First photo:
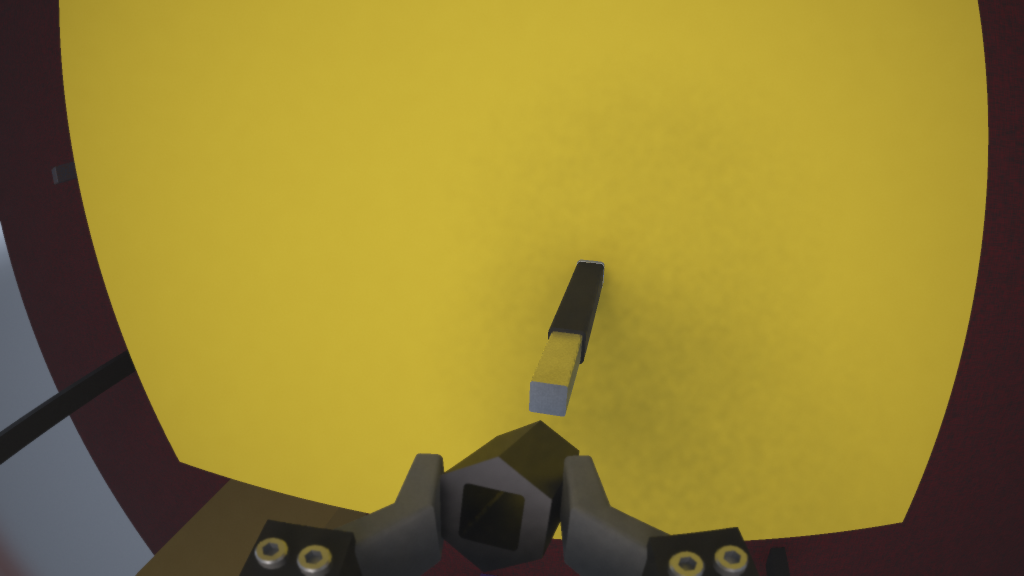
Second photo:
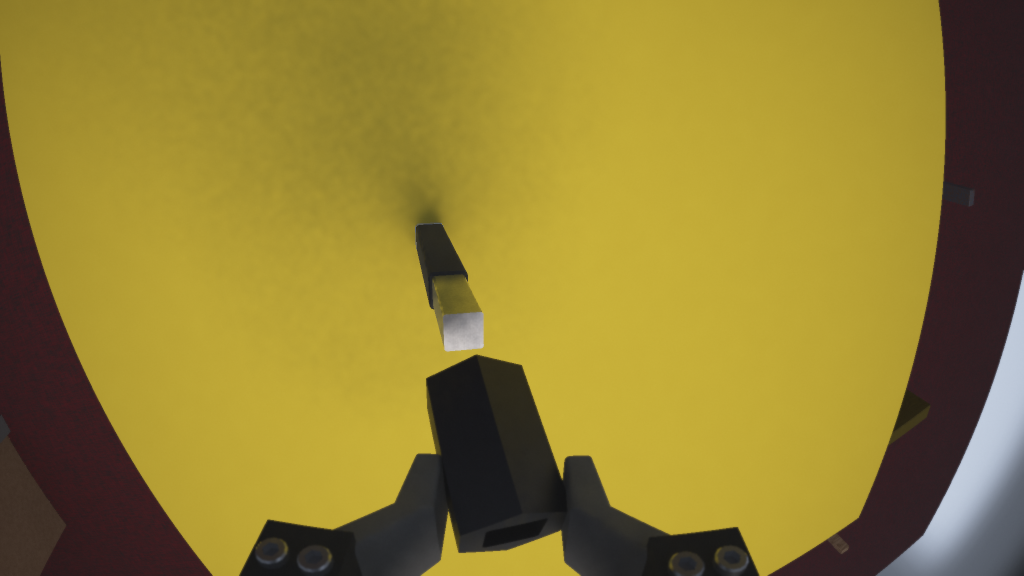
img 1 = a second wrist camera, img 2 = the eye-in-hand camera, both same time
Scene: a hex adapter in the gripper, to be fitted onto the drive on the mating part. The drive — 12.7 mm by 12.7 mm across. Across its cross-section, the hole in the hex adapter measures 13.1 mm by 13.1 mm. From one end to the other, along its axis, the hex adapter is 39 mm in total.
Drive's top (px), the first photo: (547, 399)
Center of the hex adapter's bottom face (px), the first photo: (534, 466)
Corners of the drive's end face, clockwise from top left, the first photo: (530, 380), (567, 386), (565, 417), (528, 411)
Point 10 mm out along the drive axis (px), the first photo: (541, 416)
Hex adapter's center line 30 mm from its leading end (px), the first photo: (503, 502)
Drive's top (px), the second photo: (463, 331)
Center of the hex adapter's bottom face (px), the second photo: (472, 386)
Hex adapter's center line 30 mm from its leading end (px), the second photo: (502, 495)
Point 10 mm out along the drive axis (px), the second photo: (468, 345)
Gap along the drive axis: 34 mm
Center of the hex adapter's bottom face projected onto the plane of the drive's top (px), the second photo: (454, 331)
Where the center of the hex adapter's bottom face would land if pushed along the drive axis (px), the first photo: (556, 401)
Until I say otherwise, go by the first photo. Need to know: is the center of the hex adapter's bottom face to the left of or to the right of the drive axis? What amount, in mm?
Right, 3 mm
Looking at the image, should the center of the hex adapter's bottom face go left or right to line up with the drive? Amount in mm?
Left, 3 mm
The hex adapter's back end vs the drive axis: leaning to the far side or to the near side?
Near side
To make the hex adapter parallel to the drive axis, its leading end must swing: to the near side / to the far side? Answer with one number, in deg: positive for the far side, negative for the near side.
-23.7
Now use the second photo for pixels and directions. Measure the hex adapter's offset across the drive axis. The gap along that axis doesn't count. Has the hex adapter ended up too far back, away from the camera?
No
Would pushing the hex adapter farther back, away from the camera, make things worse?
No
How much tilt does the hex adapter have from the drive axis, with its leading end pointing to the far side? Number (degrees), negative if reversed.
-24.6
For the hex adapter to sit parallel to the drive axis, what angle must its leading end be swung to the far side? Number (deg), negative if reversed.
24.6
